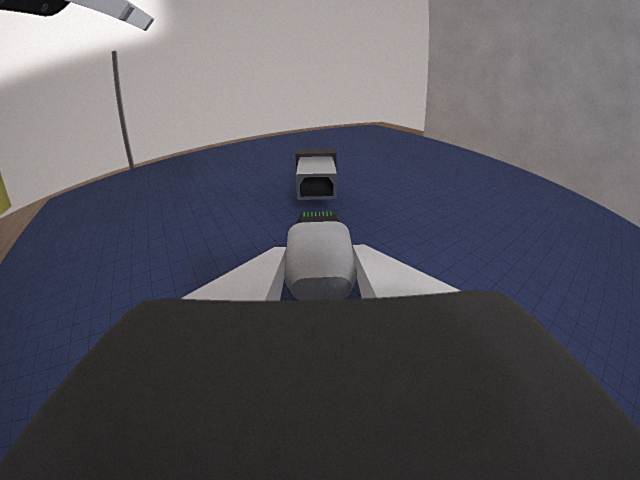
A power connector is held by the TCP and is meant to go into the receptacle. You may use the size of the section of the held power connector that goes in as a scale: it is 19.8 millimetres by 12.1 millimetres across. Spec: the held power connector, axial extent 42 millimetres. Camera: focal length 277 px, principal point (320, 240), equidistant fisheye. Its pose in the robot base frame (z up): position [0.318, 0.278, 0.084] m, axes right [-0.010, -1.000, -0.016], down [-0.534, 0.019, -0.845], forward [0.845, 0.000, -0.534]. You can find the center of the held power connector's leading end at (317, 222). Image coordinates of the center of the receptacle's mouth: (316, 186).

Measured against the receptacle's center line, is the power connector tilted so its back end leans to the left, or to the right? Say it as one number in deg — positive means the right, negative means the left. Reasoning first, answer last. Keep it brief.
Leading end at (317, 222)
30 mm back along its center line: (320, 267)
If it were straight, that would be at (318, 261)
The difference has a component of 1.3 px to the right
At about 2.67 px/mm, that's 1.3 / 2.67 = 0.5 mm
Its back end leans asin(0.5 / 30) = 1° that way, so its leading end points to the left
Answer: +1
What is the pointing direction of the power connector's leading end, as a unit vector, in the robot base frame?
[1.00, 0.03, 0.09]
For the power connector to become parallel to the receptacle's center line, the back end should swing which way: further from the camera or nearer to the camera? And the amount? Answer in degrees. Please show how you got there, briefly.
Leading end at (317, 222)
30 mm back along its center line: (320, 267)
If it were straight, that would be at (318, 261)
The difference has a component of 6.0 px further from the camera
At about 2.12 px/mm, that's 6.0 / 2.12 = 2.8 mm
Its back end leans asin(2.8 / 30) = 5° that way, so its leading end points nearer to the camera
Answer: Nearer, 5°
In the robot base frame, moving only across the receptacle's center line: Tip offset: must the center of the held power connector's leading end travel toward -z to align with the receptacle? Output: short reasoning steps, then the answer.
Move to the right ≈ 0.0 mm, along [0.01, -1.00, 0.00]
Move further from the camera ≈ -1.3 mm, along [0.00, 0.00, -1.00]
z: 0.0 × 0.0 + -1.3 × -1.0 = 1.3 mm
Answer: No
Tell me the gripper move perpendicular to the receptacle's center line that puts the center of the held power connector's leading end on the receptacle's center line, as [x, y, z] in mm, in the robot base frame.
[0.0, 0.0, 1.3]
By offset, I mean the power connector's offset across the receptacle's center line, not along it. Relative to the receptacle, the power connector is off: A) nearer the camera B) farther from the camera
B
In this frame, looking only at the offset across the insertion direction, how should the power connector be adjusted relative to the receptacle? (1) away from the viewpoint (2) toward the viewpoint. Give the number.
2
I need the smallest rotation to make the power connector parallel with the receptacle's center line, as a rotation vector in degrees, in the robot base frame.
[0, 5, -1]
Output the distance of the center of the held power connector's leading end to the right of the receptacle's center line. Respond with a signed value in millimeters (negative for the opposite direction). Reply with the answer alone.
0.0
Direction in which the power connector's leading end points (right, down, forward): [-0.04, -0.61, 0.79]
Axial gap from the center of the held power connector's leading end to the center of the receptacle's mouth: 42.0 mm
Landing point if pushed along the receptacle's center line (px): (316, 188)
